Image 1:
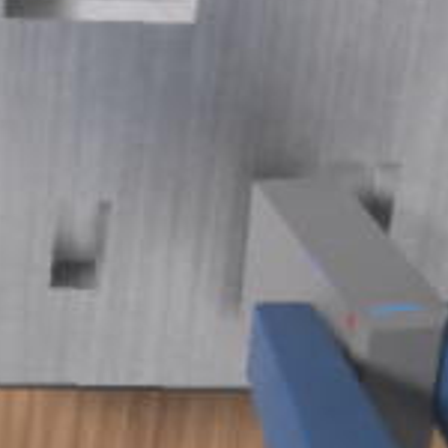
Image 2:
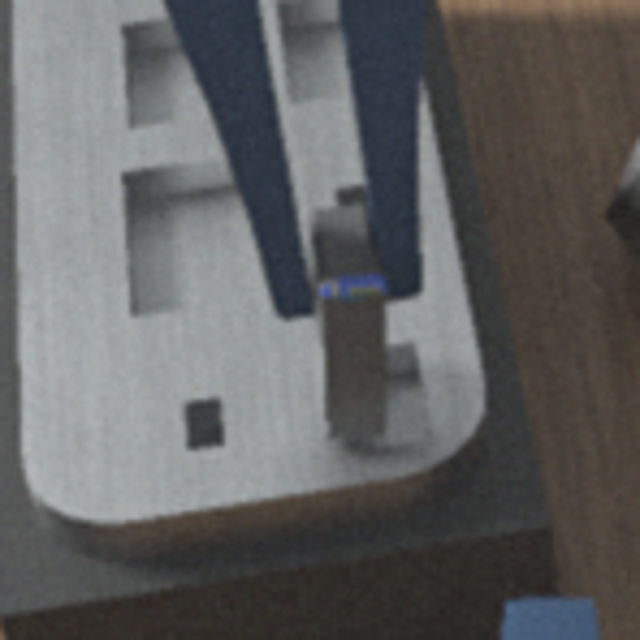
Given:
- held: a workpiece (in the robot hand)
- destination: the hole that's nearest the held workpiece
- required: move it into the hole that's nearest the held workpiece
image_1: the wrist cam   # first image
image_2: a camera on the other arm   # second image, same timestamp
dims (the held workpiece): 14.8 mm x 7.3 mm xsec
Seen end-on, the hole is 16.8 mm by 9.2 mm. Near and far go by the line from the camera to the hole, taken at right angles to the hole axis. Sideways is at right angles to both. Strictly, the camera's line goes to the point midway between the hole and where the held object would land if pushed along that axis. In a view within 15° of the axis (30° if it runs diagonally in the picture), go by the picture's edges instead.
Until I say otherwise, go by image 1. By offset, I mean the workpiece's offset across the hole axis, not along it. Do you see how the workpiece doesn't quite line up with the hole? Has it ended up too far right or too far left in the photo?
It's ended up too far left.
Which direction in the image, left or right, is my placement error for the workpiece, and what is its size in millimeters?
Left, 4 mm
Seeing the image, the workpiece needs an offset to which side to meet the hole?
The right
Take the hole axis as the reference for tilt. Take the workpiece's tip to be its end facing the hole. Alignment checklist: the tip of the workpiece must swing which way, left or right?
right
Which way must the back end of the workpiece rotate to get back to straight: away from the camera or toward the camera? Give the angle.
Toward the camera, 3.2°
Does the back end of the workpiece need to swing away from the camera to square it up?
No
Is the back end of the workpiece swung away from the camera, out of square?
Yes
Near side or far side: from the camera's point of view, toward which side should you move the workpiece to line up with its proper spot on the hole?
Far side
